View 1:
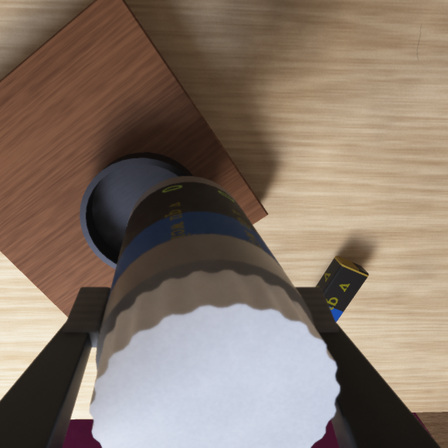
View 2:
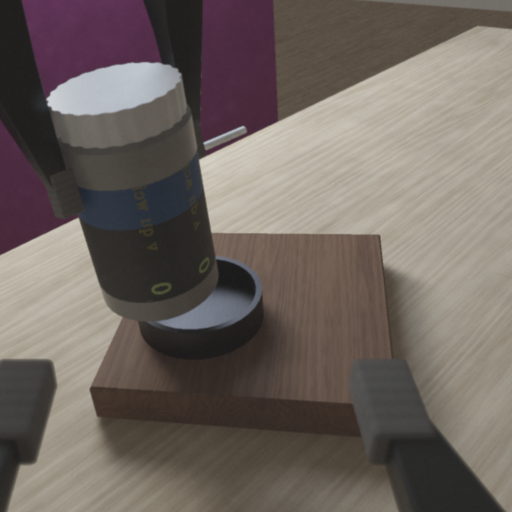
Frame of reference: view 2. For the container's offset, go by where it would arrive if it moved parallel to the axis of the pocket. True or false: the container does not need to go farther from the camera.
False

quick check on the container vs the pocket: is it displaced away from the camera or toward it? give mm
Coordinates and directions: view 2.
toward the camera, 12.5 mm

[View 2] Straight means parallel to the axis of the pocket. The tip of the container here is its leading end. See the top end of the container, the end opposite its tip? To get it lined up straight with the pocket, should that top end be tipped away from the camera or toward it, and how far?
Away from the camera, 2 degrees.

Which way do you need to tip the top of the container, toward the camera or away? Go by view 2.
away

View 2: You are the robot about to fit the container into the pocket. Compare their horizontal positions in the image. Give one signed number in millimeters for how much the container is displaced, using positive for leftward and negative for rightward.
+15.8 mm

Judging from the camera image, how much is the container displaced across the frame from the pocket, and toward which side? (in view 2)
15.8 mm toward the left

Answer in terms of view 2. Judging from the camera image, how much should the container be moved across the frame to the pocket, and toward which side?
15.8 mm toward the right

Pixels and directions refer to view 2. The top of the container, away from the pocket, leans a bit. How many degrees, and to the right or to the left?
3° to the left

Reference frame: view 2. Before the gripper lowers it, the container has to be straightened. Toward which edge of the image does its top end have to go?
Right

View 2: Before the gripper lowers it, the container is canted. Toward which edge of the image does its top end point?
Left
